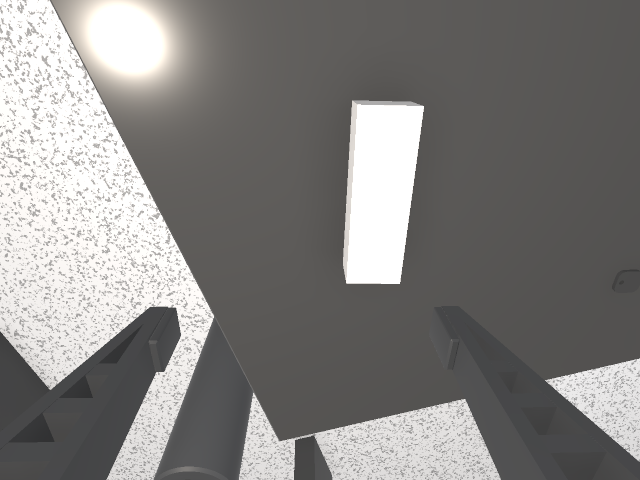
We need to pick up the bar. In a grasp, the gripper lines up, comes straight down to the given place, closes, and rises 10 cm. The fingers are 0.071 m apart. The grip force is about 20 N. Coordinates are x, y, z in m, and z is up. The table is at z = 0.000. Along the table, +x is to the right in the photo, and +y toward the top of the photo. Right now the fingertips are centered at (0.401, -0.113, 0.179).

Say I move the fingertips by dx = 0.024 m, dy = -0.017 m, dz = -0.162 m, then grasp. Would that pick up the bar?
No.

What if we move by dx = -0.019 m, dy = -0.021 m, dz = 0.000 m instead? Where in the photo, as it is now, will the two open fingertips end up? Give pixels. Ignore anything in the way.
(125, 377) and (359, 375)

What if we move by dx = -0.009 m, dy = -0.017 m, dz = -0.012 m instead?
(171, 340) and (387, 339)

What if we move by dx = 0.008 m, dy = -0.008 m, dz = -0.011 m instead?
(219, 320) and (441, 319)
